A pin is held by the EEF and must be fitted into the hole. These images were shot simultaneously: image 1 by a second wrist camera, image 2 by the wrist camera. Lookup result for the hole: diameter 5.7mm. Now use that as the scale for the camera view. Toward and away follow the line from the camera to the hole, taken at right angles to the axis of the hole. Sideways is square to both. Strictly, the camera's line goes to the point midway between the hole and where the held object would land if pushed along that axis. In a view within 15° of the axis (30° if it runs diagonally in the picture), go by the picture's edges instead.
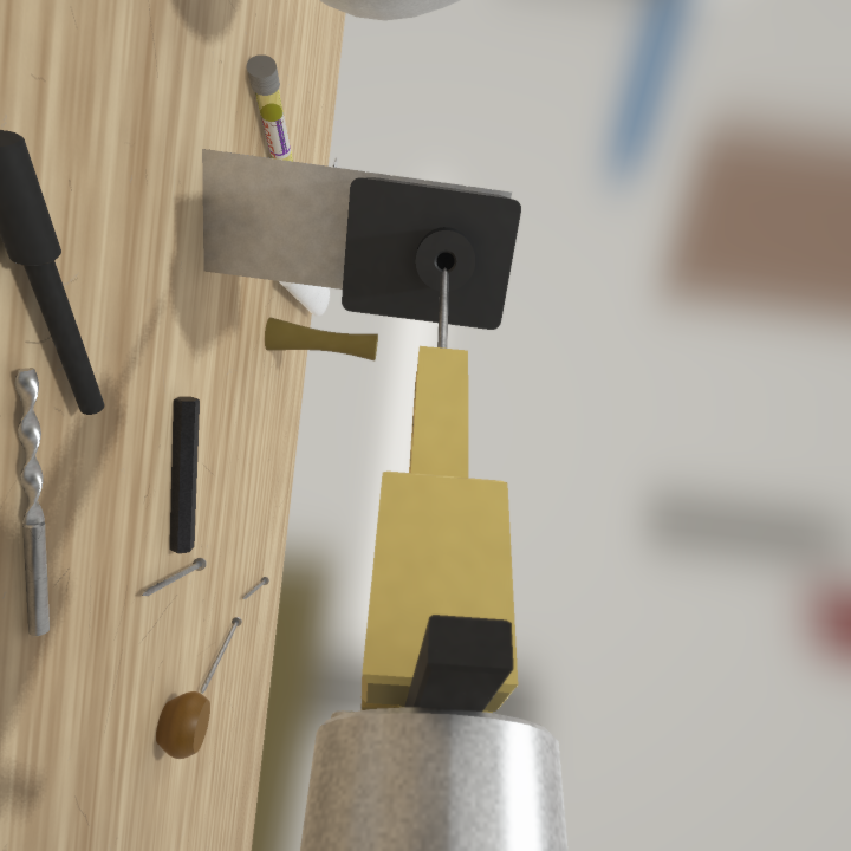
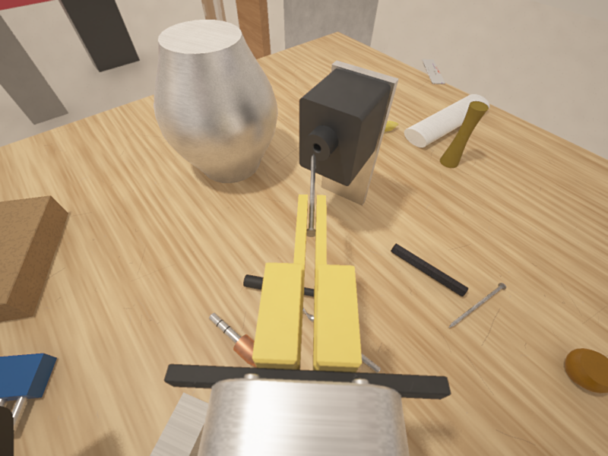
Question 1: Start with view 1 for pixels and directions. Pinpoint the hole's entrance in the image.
x=445, y=261
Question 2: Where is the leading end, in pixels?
x=444, y=268
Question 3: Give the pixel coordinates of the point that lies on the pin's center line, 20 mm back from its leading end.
x=443, y=311
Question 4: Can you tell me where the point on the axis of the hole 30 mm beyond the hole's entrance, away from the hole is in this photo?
x=447, y=276
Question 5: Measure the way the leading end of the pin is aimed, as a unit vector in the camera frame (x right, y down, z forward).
[0.04, -0.79, 0.61]
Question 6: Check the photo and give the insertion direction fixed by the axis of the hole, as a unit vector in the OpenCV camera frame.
[0.01, -0.39, 0.92]
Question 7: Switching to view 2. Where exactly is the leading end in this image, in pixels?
x=313, y=153
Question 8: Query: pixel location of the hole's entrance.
x=316, y=148
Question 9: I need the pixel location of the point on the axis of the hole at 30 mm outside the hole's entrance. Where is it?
x=290, y=175
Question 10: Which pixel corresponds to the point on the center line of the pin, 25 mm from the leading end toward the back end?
x=312, y=181
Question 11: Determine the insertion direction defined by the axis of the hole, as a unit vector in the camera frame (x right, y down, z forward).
[0.53, -0.68, 0.51]
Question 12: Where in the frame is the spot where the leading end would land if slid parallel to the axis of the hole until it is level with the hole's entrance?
x=318, y=148
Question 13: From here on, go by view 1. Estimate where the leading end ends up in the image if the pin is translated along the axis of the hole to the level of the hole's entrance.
x=444, y=265
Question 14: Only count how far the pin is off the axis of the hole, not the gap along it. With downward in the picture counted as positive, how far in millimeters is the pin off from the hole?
+1.2 mm
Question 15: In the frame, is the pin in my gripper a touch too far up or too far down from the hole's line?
down
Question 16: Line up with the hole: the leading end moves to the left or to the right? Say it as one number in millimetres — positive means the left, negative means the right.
-0.2
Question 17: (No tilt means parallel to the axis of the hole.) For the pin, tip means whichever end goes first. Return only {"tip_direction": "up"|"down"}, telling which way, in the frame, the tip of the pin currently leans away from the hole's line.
{"tip_direction": "up"}
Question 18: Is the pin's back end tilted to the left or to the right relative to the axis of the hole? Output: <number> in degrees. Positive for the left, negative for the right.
+2
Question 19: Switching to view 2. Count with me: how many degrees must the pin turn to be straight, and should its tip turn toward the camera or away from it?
18 degrees, toward the camera.
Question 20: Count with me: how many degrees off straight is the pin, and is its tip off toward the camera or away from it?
18 degrees, away from the camera.
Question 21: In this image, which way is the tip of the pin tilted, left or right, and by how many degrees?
Left, 24 degrees
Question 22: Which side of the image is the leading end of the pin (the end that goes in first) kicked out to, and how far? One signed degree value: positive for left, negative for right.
24°
